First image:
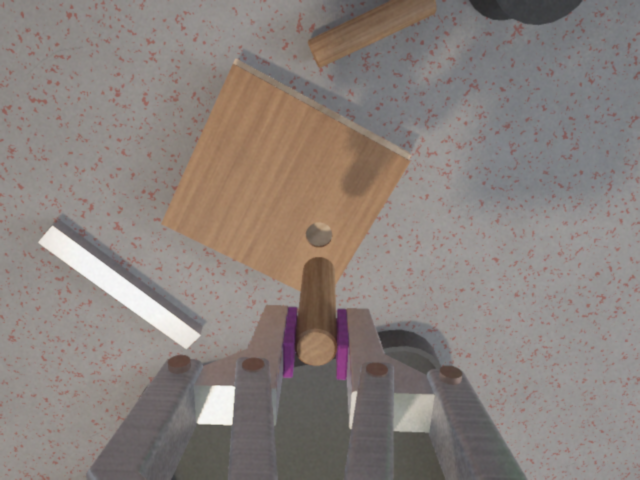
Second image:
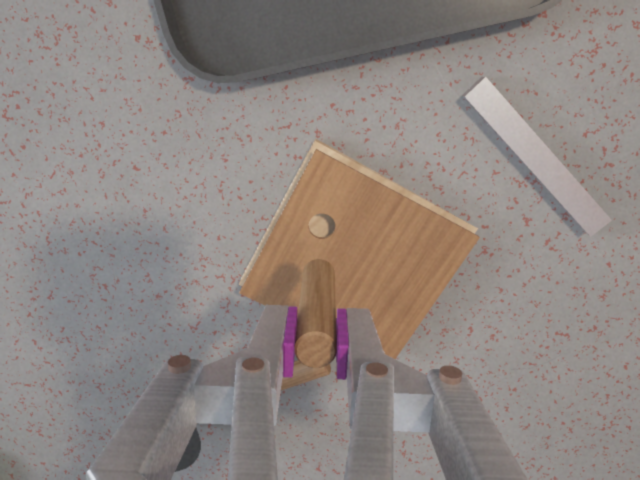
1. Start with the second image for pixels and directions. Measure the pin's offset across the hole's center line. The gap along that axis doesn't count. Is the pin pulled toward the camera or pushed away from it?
pushed
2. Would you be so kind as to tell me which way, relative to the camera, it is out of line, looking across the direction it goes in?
Away from the camera
